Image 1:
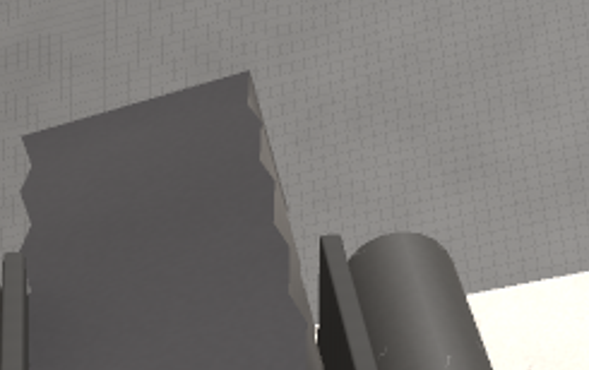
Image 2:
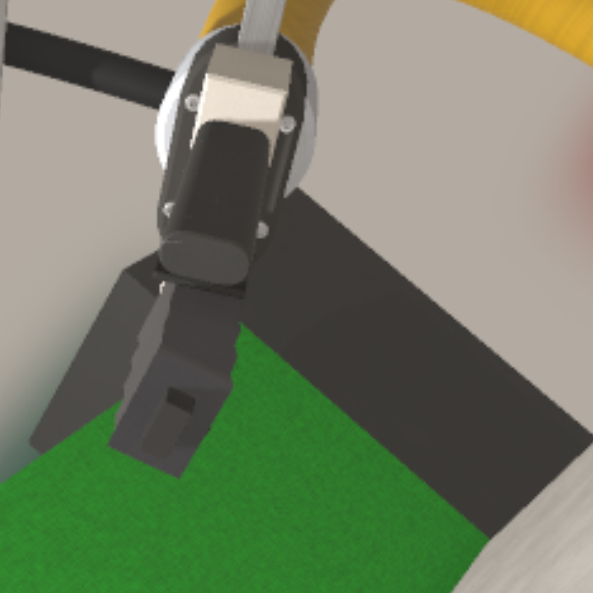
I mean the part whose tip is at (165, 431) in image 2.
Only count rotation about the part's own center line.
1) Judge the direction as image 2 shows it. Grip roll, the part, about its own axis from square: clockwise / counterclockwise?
Clockwise
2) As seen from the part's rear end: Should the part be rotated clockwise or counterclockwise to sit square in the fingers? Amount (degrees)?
Clockwise, 14°
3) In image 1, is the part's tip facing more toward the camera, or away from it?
Away
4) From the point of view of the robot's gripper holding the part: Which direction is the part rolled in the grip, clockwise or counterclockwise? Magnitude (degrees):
Counterclockwise, 14°
